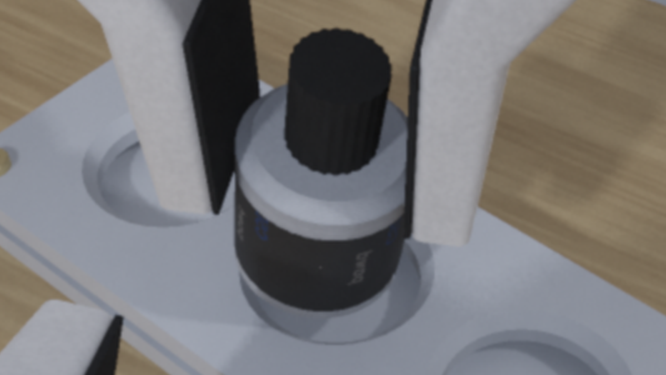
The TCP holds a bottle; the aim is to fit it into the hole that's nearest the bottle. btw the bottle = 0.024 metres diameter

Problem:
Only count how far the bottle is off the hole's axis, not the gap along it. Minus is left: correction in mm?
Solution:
3.0 mm
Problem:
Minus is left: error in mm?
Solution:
-3.0 mm
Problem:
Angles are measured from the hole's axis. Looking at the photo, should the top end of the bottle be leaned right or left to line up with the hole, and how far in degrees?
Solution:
Left, 6.7°
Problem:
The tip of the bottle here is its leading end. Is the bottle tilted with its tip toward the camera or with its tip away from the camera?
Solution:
It's tilted 6.9° with its tip away from the camera.
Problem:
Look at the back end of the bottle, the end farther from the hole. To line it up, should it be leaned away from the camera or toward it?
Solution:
Away
